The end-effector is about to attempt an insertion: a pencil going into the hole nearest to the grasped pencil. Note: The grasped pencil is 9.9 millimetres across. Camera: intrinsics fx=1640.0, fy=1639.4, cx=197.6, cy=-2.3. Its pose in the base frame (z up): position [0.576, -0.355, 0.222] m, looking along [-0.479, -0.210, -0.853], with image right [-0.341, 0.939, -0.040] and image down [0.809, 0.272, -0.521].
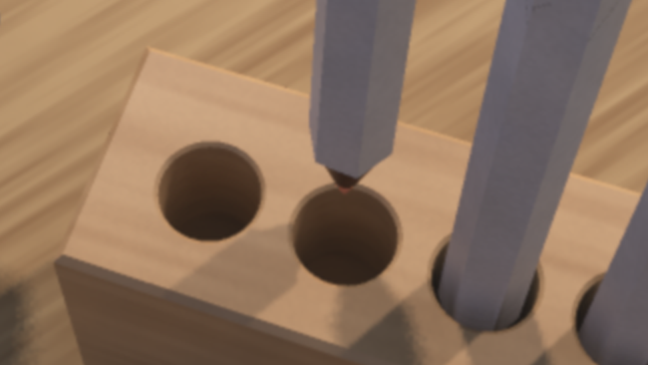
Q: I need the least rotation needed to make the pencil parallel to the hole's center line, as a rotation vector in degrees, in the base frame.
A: [0, 2, 0]

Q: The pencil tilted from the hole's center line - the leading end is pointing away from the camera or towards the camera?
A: Towards

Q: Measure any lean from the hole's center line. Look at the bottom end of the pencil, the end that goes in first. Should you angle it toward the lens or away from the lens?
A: away

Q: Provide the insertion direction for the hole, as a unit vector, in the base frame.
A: [0.00, 0.00, -1.00]

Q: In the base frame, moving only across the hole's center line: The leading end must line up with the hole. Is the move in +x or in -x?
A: +x

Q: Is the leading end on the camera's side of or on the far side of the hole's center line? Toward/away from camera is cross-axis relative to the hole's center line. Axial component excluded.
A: Far side

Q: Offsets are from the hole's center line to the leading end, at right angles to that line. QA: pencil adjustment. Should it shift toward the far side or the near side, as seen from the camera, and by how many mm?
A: Near side, 4.1 mm

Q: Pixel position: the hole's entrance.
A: (345, 234)

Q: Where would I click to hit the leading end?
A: (344, 189)

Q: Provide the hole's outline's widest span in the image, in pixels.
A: 107

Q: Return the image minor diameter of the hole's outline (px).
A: 97

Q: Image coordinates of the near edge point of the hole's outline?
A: (340, 284)

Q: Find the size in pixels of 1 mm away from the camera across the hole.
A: 7.8

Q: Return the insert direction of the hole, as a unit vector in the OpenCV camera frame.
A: [0.04, 0.52, 0.85]

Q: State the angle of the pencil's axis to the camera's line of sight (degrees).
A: 26

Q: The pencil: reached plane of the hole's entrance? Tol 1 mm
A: No

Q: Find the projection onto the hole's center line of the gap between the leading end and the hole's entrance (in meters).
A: 0.0036

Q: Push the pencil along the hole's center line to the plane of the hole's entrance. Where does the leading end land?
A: (343, 202)

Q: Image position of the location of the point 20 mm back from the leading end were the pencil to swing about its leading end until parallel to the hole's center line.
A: (351, 110)
